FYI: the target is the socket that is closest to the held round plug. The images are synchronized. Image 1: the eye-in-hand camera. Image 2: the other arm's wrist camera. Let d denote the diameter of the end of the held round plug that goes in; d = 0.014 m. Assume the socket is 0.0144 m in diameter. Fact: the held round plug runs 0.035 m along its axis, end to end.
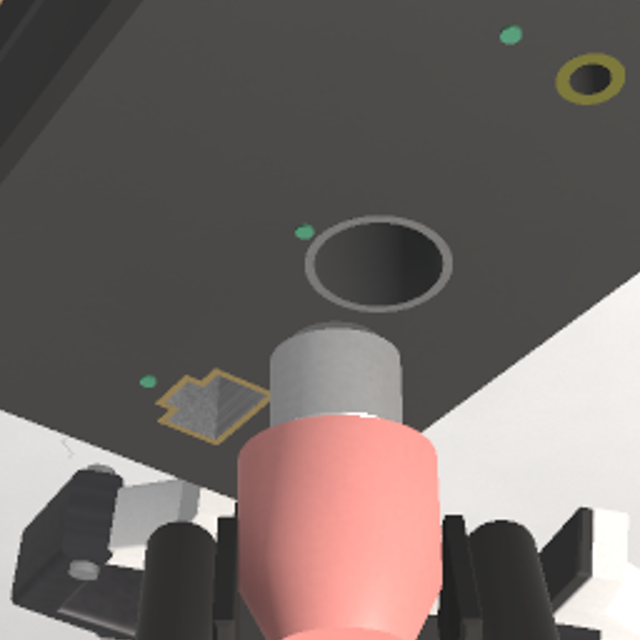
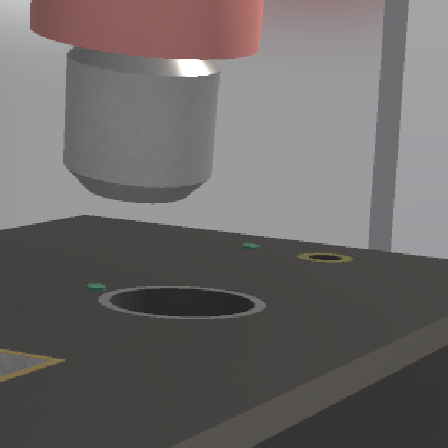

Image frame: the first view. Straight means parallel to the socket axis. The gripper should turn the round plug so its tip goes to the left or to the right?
So the tip goes to the right.
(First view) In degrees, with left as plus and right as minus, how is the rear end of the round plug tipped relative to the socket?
-2.2°
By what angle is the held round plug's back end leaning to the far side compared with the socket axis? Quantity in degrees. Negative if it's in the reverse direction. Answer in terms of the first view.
7.5
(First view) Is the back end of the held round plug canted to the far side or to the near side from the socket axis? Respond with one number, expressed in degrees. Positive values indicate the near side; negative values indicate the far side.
-7.5
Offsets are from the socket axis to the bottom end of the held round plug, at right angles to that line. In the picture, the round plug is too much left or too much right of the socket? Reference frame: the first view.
Too much left
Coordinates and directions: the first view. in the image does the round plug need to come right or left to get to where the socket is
right
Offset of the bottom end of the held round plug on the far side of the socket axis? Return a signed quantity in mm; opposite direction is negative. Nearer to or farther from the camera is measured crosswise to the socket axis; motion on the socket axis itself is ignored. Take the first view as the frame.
0
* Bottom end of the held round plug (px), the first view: (334, 344)
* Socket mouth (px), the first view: (378, 265)
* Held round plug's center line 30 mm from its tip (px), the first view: (340, 603)
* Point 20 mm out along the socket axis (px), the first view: (377, 411)
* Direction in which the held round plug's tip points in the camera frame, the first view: [0.00, -0.90, 0.44]
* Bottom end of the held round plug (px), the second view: (136, 189)
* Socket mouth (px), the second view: (182, 302)
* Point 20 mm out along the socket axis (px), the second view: (187, 91)
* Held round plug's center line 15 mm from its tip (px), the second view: (146, 25)
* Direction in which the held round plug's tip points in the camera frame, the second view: [-0.11, 0.88, 0.46]
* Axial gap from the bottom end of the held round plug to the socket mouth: 11 mm
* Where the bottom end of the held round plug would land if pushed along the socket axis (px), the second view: (135, 302)
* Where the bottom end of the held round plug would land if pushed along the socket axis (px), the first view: (336, 267)
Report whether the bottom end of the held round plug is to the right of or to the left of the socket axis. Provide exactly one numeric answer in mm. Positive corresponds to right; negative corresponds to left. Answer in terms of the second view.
-5
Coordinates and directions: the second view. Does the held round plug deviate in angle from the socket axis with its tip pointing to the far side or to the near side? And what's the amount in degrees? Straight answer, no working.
Far side, 7.3°
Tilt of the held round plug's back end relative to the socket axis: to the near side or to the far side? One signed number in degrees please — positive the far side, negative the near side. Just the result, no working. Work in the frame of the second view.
-7.3
